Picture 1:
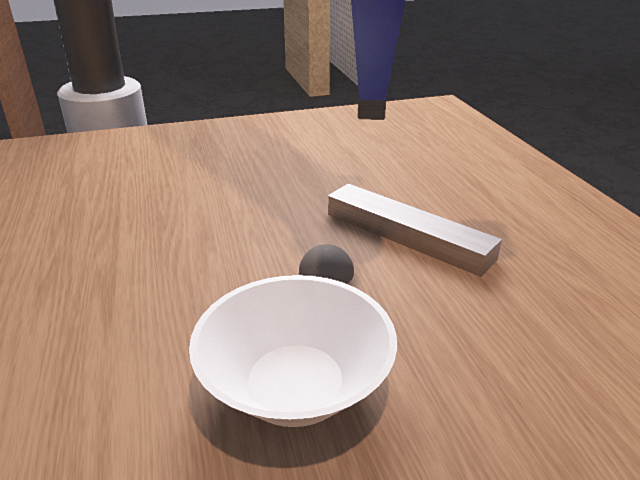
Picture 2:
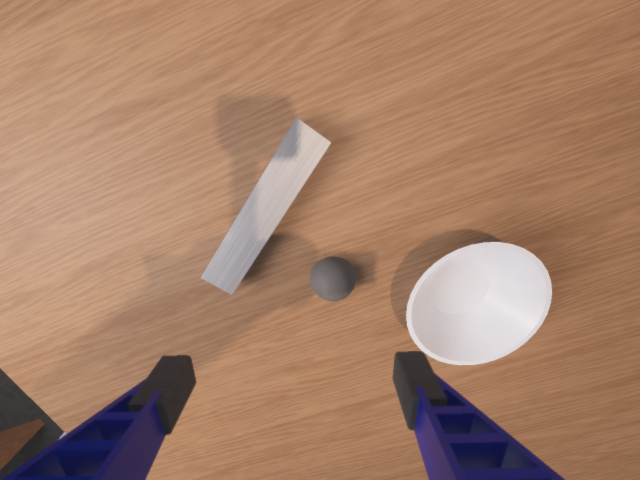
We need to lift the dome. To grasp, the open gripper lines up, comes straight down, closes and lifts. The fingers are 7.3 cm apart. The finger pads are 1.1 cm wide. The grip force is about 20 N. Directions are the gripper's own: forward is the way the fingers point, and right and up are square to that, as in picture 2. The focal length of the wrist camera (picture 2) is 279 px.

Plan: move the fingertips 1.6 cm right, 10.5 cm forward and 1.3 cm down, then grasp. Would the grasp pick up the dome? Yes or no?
No

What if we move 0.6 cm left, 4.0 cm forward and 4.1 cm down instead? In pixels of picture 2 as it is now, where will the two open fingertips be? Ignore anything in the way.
(226, 371) and (358, 368)

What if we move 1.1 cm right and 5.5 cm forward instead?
(256, 291) and (388, 289)

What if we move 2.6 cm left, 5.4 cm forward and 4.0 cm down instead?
(199, 352) and (321, 350)
